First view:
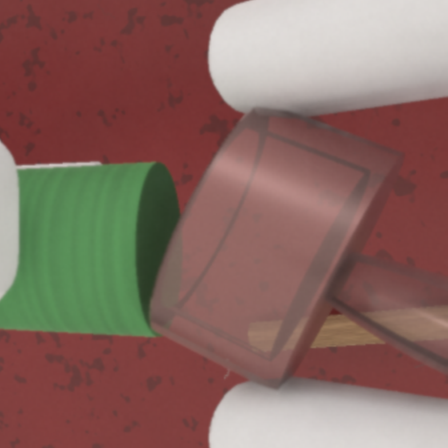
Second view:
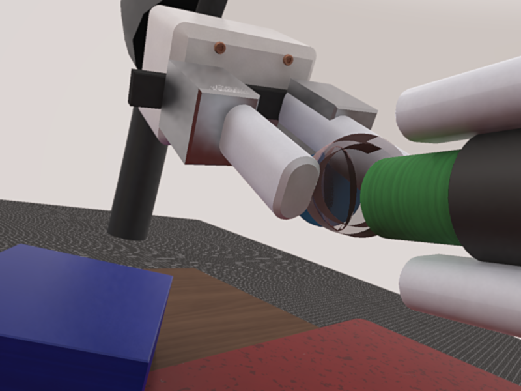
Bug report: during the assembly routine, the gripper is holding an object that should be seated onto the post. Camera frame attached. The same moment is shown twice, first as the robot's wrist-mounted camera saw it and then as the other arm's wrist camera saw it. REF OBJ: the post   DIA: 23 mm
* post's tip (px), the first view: [160, 249]
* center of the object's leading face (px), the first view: [210, 219]
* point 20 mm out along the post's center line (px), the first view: [328, 249]
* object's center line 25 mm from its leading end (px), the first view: [422, 312]
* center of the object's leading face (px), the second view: [362, 185]
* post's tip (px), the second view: [390, 198]
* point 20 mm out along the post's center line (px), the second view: [343, 198]
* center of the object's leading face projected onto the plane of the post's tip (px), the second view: [380, 184]
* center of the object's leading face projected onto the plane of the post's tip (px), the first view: [152, 220]
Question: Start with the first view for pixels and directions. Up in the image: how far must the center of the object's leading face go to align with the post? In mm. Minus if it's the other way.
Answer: -3.8
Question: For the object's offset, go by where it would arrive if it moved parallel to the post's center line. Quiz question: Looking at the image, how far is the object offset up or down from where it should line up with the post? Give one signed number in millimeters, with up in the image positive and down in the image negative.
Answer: +3.8 mm
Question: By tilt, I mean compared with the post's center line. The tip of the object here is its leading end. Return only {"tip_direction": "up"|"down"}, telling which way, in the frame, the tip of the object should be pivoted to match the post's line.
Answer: {"tip_direction": "down"}
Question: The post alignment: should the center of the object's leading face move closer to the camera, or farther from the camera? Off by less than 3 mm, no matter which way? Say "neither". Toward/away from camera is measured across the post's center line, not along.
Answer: farther
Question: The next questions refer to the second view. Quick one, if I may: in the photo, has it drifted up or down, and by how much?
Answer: Up, 3.9 mm
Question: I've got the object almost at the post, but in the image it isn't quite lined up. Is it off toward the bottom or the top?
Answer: top
